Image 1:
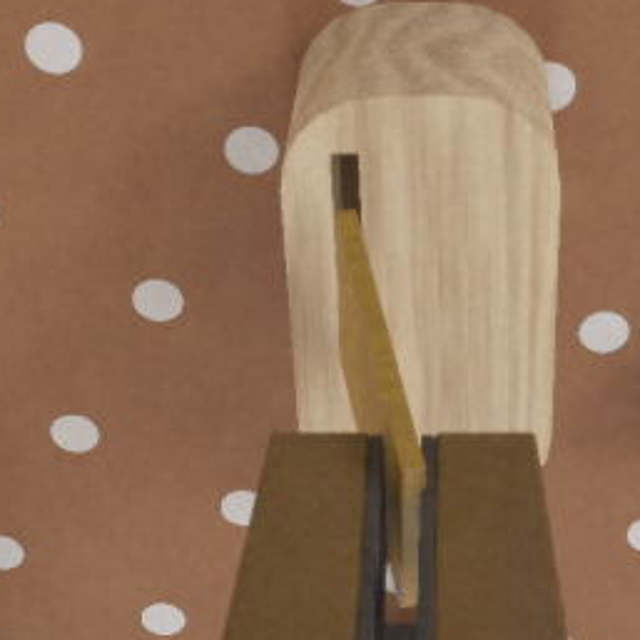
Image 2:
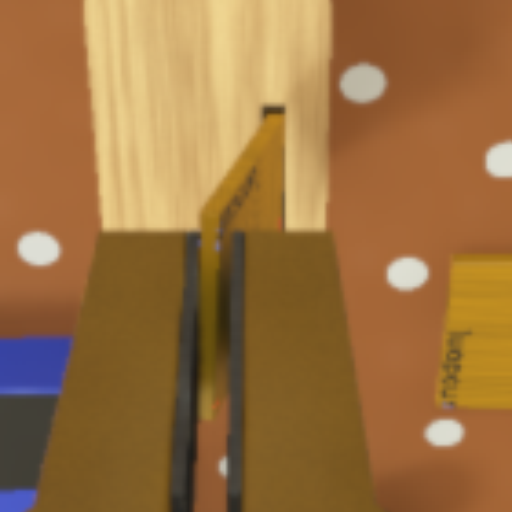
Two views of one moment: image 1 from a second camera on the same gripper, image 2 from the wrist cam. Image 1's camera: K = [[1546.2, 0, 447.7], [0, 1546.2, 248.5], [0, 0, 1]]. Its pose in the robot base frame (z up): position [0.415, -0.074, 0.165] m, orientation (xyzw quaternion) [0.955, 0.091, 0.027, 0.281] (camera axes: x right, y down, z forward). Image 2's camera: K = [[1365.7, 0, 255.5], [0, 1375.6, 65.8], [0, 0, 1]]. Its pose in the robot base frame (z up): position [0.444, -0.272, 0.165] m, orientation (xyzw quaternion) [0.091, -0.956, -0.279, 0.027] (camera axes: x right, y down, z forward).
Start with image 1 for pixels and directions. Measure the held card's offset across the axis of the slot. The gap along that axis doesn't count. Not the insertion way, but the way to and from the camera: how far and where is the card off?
1.0 mm too far from the camera

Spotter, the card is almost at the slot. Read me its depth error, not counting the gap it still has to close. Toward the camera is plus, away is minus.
-1.0 mm

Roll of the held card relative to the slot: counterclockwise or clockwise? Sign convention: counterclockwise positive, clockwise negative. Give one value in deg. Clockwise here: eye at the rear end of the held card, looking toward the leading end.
0

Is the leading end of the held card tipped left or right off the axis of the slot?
Left

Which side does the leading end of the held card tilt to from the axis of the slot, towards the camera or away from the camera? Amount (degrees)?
Towards, 14 deg

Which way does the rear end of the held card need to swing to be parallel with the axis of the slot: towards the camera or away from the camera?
Towards
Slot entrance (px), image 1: [348, 253]
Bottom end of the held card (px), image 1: [346, 287]
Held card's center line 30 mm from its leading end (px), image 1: [407, 524]
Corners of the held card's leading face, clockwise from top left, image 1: [334, 210], [354, 207], [357, 355], [339, 358]
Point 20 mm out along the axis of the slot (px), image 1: [337, 364]
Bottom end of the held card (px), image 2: [274, 203]
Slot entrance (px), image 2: [273, 185]
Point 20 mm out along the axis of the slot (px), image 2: [275, 290]
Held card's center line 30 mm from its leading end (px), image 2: [212, 310]
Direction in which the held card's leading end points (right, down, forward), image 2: [0.23, -0.28, 0.93]
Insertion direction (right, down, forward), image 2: [0.00, -0.54, 0.84]
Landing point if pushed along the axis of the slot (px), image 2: [273, 179]
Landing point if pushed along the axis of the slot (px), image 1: [349, 260]

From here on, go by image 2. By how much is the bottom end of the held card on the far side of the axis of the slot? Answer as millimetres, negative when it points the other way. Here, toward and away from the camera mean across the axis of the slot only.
-1.0

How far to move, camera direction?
1.0 mm away from the camera.
